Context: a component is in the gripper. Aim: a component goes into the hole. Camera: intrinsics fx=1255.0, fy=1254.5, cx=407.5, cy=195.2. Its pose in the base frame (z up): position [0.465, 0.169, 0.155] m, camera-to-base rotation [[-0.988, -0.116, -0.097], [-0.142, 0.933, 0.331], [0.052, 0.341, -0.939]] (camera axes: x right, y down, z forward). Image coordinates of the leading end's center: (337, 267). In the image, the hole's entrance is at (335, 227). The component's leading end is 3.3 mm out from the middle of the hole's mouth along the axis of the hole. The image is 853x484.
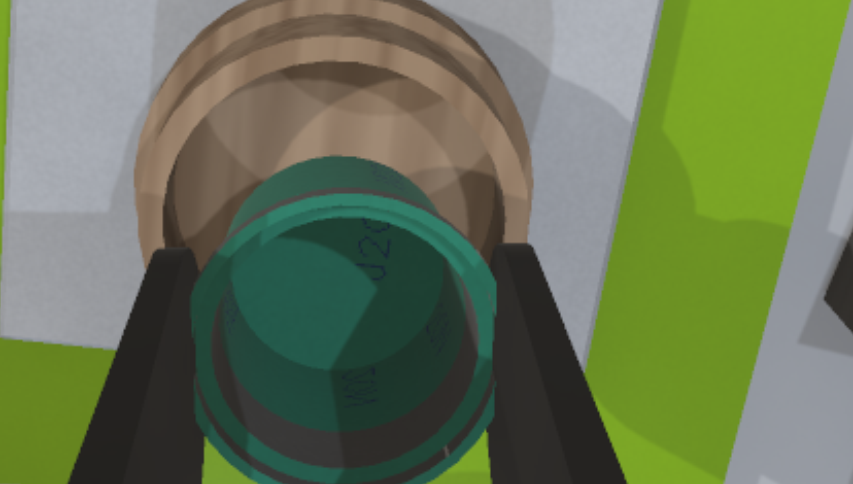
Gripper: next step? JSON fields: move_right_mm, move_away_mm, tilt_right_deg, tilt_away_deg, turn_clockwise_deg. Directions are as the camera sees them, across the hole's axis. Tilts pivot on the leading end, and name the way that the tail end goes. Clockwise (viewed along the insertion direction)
{"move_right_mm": -0.3, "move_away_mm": -3.1, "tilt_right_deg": -2, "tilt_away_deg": 6, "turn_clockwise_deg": 0}
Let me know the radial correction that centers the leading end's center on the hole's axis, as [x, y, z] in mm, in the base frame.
[0.7, -3.1, 0.0]
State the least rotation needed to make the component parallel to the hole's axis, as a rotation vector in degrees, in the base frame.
[-6, 1, 0]
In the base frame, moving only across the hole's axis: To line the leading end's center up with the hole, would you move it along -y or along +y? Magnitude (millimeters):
-y, 3 mm
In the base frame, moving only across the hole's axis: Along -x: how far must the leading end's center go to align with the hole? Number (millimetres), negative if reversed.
-1
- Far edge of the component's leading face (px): (337, 375)
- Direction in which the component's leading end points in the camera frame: [-0.09, -0.24, 0.97]
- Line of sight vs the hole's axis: 21°
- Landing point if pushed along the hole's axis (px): (337, 255)
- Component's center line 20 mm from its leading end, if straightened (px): (337, 357)
